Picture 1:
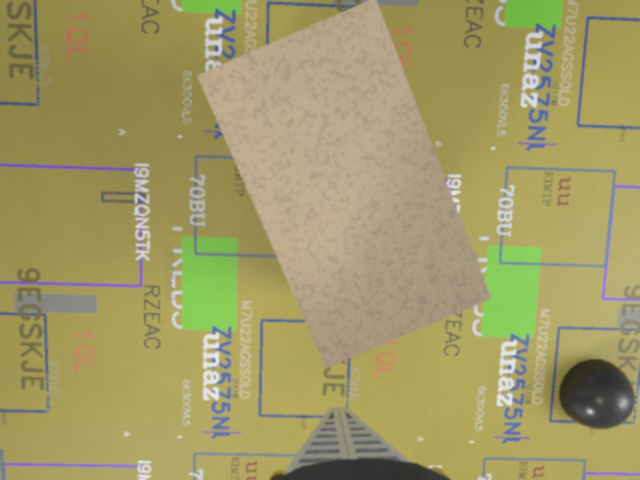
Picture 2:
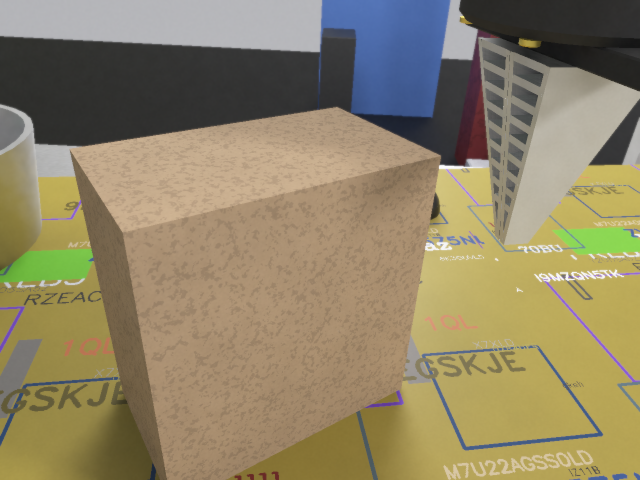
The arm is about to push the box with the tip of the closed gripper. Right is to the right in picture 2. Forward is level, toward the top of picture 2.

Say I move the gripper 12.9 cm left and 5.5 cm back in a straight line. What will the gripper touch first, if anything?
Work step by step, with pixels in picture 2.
Path of the gripper's tip: [511, 239] to [53, 337]
Height above the table: 6.0 cm to 6.0 cm
After 2.4 cm, a finger hits the box at [439, 155].
Answer: The box
